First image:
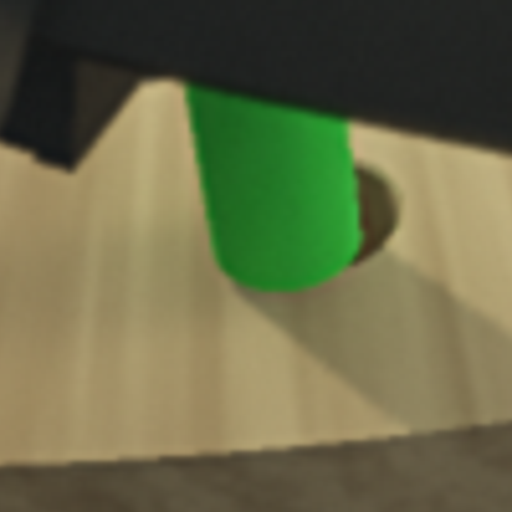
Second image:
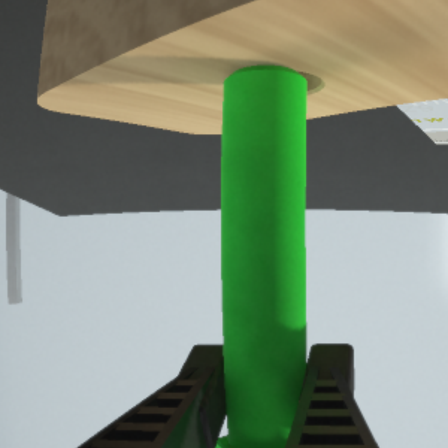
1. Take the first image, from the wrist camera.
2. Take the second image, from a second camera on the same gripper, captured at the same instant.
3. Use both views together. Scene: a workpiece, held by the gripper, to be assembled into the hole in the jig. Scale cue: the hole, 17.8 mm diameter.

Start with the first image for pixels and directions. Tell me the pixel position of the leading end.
(287,250)
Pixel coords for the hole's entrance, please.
(312,210)
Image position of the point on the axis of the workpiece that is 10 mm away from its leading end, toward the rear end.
(276,174)
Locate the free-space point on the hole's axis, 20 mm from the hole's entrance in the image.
(294,51)
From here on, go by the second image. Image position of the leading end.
(265,75)
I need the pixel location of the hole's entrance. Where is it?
(273,85)
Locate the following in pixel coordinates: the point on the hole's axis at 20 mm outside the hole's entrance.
(272,189)
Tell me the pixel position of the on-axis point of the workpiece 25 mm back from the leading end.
(263,213)
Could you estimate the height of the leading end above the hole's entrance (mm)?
0.1
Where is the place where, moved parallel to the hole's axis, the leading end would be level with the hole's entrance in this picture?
(265,74)
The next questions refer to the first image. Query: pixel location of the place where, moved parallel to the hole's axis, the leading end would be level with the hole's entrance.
(287,251)
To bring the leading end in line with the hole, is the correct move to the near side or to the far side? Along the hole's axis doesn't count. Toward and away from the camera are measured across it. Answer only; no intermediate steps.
Far side
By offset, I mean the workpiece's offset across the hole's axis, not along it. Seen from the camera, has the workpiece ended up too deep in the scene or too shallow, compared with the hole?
Too shallow
